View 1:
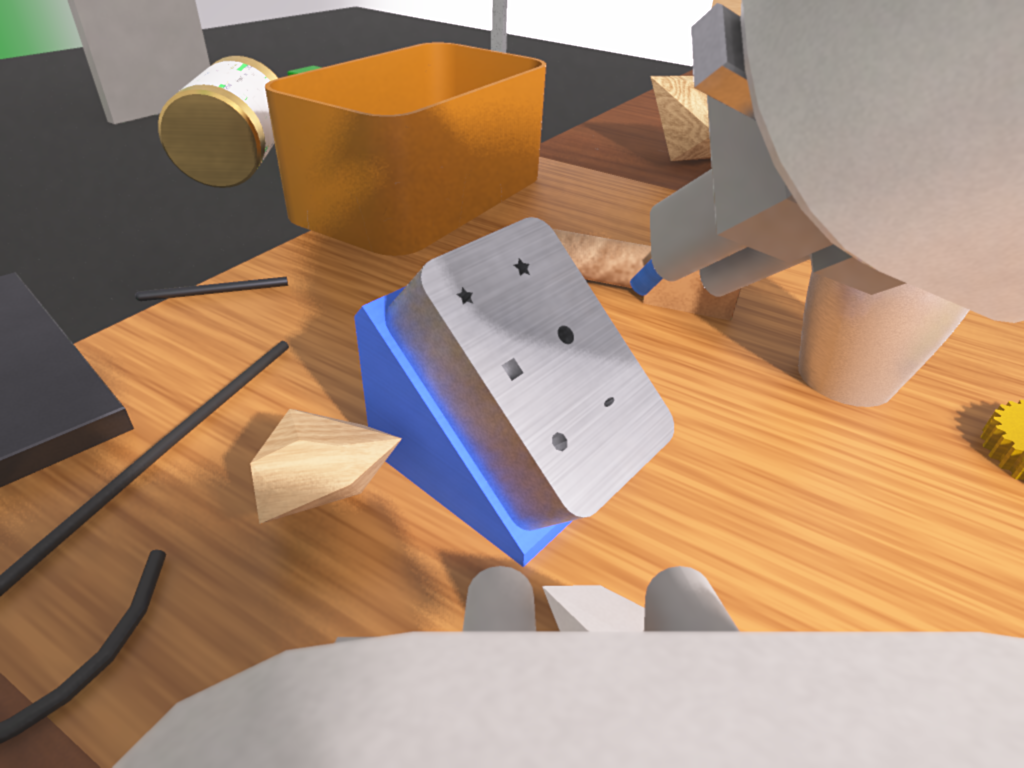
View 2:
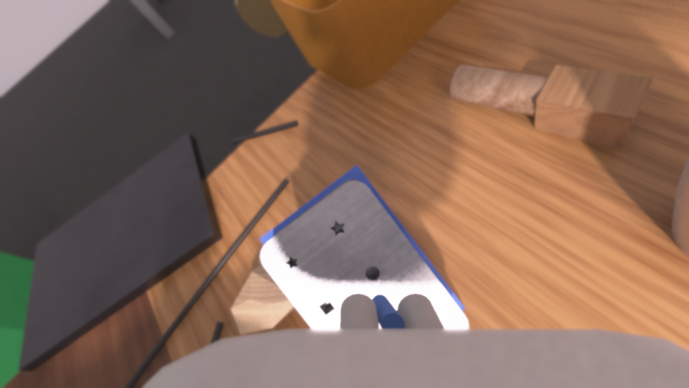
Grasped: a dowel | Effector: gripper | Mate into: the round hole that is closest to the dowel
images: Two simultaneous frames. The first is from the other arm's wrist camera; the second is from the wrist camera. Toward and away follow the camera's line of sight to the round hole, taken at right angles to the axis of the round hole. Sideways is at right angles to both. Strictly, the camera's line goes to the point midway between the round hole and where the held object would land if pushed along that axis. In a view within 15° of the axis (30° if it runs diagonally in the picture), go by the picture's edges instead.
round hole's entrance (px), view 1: (565, 334)
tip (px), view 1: (638, 286)
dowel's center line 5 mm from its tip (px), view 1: (651, 274)
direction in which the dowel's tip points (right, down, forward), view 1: [-0.49, 0.51, 0.70]
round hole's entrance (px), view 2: (372, 273)
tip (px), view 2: (380, 303)
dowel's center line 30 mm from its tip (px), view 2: (391, 323)
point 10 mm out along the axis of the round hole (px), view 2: (374, 281)
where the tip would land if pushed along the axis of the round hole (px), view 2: (372, 273)
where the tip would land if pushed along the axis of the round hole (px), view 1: (565, 334)
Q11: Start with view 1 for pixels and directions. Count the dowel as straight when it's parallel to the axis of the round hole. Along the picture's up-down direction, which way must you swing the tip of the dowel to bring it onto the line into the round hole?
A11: Upward
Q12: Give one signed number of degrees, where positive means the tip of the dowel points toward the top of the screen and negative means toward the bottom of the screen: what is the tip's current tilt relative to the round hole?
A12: -10
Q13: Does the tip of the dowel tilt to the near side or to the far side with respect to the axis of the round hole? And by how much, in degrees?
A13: near side, 7°
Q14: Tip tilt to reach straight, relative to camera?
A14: 7° away from the camera.
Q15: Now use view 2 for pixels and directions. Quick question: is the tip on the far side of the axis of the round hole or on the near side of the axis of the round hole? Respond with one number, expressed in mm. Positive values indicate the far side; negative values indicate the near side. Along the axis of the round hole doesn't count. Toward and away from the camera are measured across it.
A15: 0
